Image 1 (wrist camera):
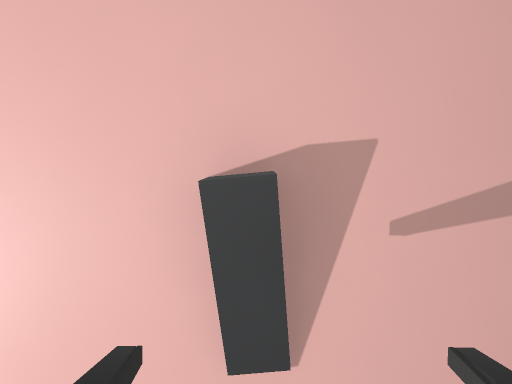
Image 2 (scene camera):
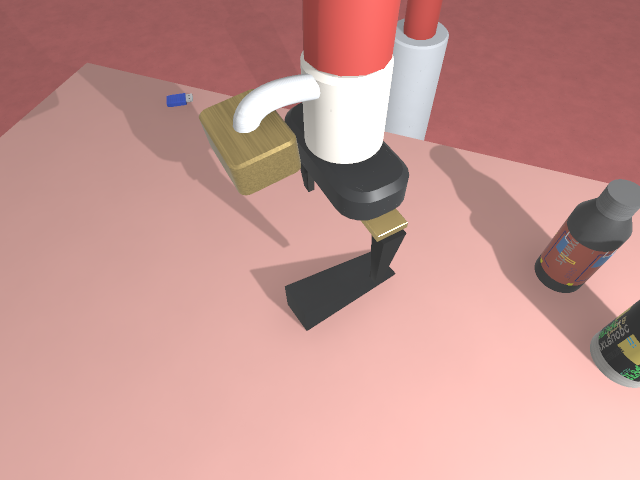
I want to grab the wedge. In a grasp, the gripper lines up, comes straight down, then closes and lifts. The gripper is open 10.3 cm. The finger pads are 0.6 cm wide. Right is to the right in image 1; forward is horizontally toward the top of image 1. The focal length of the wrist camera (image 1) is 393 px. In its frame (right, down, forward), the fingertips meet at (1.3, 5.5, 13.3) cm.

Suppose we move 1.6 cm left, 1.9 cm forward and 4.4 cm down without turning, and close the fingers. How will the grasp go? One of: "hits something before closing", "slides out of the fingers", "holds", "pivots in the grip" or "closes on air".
closes on air

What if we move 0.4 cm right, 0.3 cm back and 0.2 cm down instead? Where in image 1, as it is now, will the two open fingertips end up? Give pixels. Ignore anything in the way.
(157, 359) and (457, 360)

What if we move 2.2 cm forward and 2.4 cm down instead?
(158, 270) and (420, 271)

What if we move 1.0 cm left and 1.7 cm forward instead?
(110, 305) and (418, 307)
